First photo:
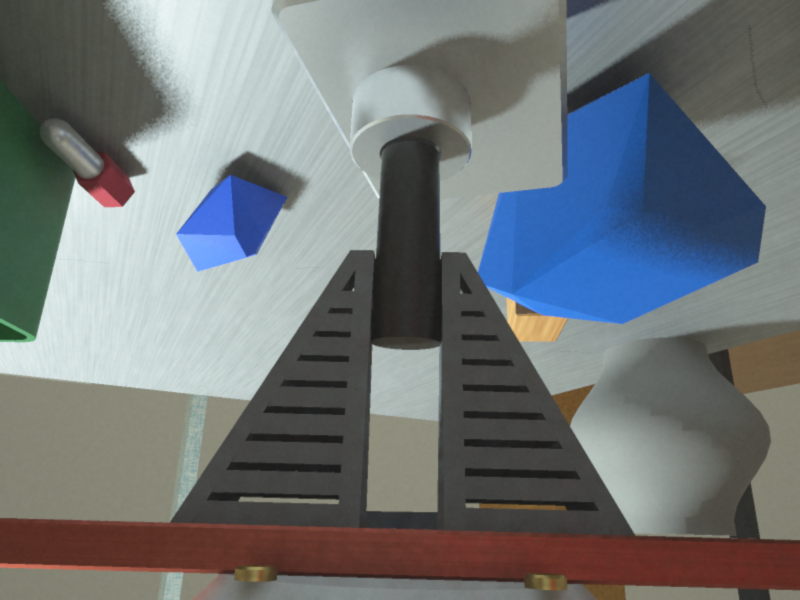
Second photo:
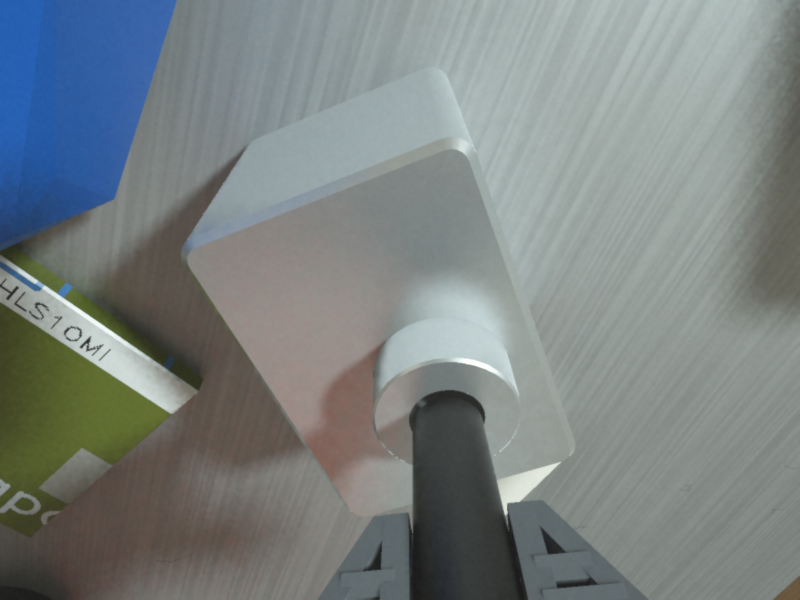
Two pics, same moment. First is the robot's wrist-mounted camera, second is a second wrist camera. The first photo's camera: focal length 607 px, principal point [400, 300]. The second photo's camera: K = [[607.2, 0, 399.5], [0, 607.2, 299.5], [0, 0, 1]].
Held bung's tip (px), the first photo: [410, 155]
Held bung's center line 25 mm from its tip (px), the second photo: [464, 567]
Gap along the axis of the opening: 0.7 mm
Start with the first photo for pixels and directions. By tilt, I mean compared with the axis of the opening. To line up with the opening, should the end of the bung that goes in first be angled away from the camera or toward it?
away
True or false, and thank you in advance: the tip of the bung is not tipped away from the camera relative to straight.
True
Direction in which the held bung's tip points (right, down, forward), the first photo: [0.03, -0.97, 0.25]
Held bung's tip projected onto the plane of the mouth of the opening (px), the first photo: [410, 152]
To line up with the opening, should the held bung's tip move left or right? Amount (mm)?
0.0 mm
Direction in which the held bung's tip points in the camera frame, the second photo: [0.00, -0.43, 0.90]
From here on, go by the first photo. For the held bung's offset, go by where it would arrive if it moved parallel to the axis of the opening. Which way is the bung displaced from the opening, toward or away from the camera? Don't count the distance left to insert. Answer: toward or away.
toward
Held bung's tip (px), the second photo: [447, 426]
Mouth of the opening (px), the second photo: [447, 419]
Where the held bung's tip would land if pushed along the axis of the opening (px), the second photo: [447, 423]
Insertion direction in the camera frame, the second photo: [-0.01, -0.52, 0.85]
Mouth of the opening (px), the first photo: [410, 154]
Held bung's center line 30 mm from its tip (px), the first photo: [406, 316]
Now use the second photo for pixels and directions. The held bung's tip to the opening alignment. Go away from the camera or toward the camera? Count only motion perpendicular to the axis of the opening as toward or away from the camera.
Toward
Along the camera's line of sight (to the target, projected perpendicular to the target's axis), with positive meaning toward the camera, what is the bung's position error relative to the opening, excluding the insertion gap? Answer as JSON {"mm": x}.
{"mm": -0.8}
